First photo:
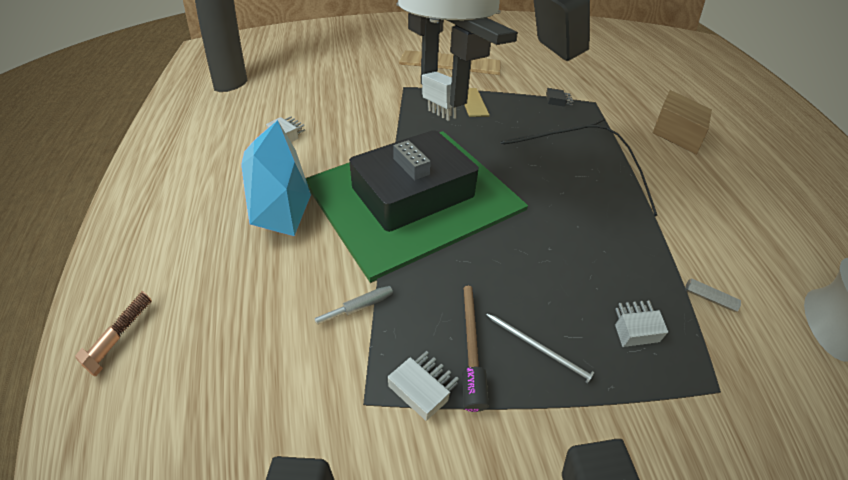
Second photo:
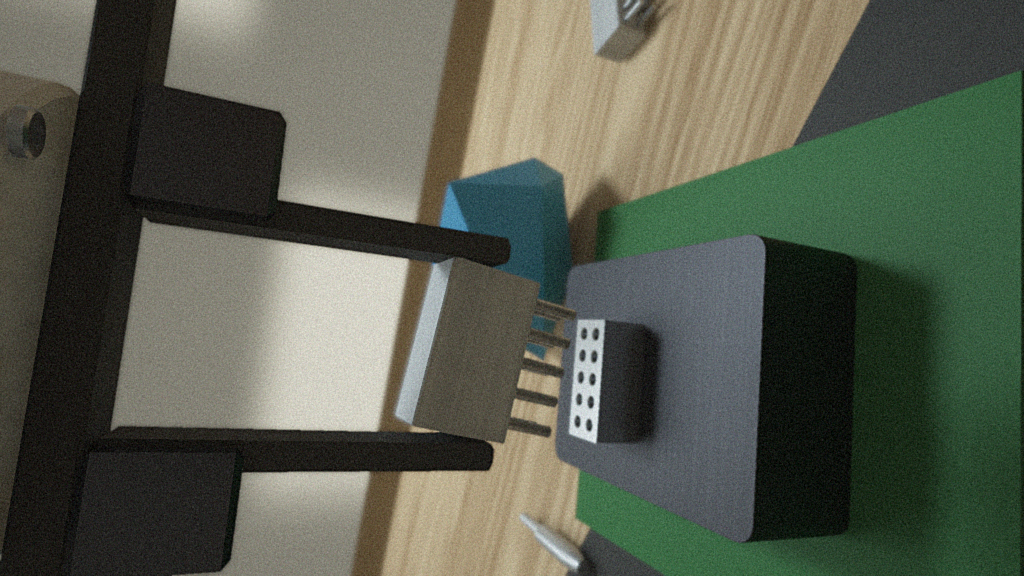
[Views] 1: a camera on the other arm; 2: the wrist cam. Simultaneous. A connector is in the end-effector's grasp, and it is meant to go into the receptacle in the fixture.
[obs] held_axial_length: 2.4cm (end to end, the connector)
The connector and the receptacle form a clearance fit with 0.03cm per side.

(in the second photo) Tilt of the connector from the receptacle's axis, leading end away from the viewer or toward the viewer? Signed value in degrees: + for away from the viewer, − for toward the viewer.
+1
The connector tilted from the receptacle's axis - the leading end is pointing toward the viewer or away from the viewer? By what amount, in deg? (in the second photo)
Away, 1 deg
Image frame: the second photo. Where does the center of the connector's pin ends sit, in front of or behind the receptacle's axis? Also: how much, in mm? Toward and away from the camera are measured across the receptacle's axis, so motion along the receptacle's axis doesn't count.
In front, 23.6 mm
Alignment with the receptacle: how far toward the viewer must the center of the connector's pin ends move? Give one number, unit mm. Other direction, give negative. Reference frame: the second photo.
-23.6
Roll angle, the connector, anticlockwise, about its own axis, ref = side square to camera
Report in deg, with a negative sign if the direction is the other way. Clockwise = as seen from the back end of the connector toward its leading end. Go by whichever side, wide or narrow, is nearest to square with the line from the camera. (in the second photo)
+3
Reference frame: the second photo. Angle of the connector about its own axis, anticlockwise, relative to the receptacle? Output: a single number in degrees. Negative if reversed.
+1
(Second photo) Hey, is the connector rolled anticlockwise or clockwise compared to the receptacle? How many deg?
Anticlockwise, 1 deg
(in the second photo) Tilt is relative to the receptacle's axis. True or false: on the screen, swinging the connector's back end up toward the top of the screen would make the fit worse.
True
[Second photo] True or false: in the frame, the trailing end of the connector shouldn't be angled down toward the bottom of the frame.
False
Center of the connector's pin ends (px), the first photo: (442, 114)
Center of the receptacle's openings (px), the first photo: (411, 152)
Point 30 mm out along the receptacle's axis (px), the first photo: (412, 112)
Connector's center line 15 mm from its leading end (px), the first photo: (441, 92)
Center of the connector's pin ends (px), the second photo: (554, 371)
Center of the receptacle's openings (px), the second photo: (586, 378)
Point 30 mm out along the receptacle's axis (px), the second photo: (462, 370)
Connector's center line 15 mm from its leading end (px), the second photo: (477, 352)
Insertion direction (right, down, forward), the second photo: [0.91, 0.12, 0.39]
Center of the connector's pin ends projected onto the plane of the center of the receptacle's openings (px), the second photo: (651, 378)
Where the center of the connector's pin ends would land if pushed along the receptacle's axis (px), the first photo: (440, 141)
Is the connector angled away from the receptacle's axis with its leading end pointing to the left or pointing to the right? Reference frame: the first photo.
Right
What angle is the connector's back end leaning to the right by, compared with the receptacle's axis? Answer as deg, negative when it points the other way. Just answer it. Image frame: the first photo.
-4
